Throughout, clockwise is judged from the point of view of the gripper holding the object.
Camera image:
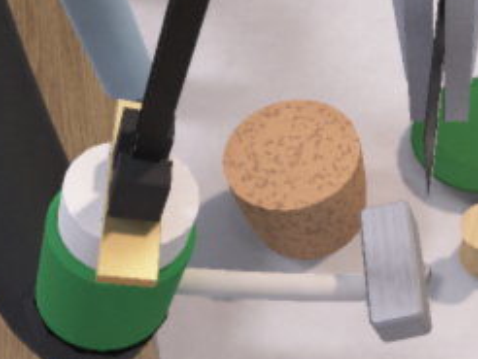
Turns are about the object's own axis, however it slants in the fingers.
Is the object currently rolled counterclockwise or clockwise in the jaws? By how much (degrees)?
clockwise, 5.8°

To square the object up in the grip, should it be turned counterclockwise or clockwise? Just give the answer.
counterclockwise
